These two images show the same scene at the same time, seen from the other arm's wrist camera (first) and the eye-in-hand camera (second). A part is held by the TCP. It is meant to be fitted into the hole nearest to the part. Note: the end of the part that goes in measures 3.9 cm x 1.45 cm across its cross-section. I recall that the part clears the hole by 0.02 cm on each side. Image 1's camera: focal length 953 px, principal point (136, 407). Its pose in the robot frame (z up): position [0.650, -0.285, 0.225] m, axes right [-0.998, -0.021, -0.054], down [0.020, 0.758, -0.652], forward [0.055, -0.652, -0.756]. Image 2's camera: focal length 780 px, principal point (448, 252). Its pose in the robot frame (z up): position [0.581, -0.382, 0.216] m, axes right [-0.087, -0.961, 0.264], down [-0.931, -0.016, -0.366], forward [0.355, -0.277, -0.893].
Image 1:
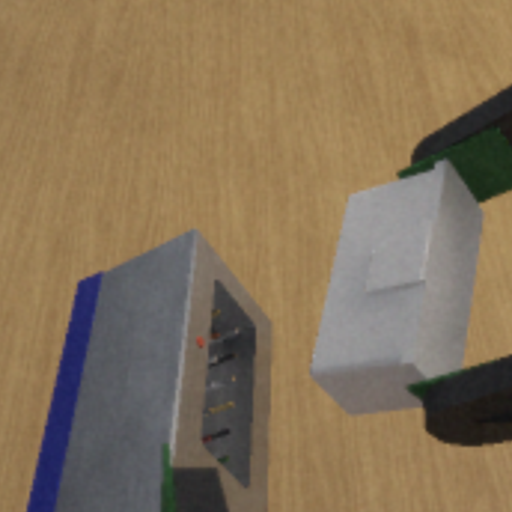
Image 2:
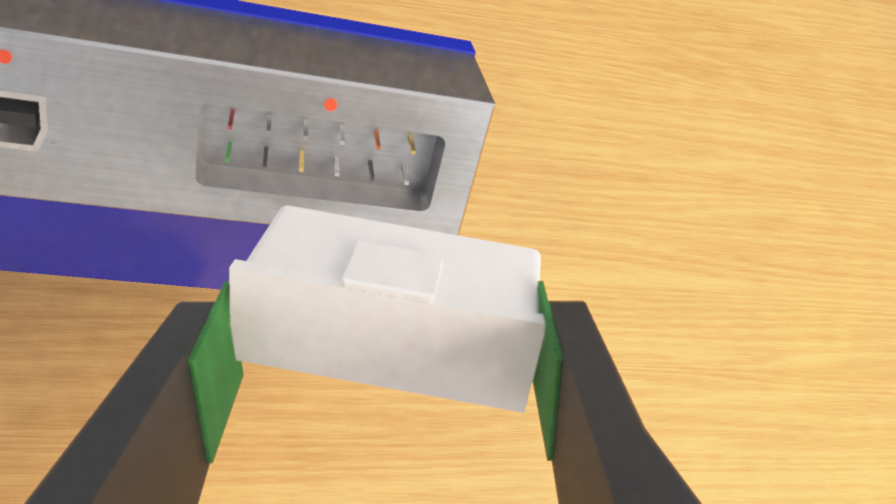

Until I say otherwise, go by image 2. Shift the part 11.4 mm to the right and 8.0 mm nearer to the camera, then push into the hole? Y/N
No. That move goes the wrong way. Swing the part's tail end 14.8 degrees to the right and 5.5 degrees further from the camera, pivoting on its leading end. Twist it 5.3 degrees clockwise, as seen from its tail end. Shift the part 11.4 mm to the left and 8.0 mm nearer to the camera. Then push it straight in.
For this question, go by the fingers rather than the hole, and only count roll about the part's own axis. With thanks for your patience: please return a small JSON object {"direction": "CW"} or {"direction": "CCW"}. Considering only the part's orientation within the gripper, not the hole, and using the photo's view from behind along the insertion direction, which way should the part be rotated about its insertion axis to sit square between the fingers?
{"direction": "CCW"}
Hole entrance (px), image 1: (231, 378)
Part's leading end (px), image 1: (350, 302)
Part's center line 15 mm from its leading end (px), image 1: (430, 285)
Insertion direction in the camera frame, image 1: [-0.80, 0.31, 0.51]
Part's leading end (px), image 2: (405, 267)
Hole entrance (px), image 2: (321, 160)
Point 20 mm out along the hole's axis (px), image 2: (323, 228)
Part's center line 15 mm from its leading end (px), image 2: (386, 326)
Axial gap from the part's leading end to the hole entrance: 20.6 mm
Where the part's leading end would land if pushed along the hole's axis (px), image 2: (393, 196)
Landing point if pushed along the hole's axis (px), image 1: (248, 343)
